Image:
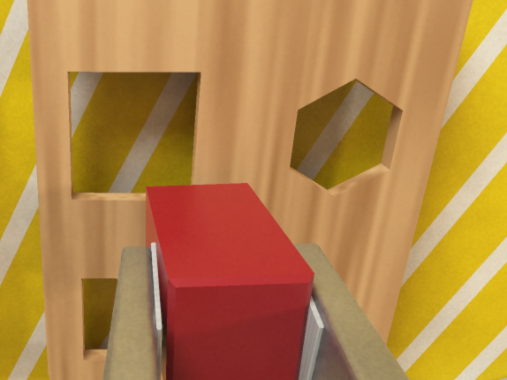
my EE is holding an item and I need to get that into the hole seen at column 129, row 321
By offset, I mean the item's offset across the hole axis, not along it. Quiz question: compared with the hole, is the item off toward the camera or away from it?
Toward it
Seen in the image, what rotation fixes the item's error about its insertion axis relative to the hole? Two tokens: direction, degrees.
clockwise 1.7
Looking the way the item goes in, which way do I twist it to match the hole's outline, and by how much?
Clockwise, 1.7°
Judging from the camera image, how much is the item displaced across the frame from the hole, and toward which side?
20.3 mm toward the right
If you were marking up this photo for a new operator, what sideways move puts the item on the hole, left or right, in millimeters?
Left, 20.3 mm
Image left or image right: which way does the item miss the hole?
Image right
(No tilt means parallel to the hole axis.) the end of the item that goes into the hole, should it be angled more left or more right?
right
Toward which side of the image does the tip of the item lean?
Left
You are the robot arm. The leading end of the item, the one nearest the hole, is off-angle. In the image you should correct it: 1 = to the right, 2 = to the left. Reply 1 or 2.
1
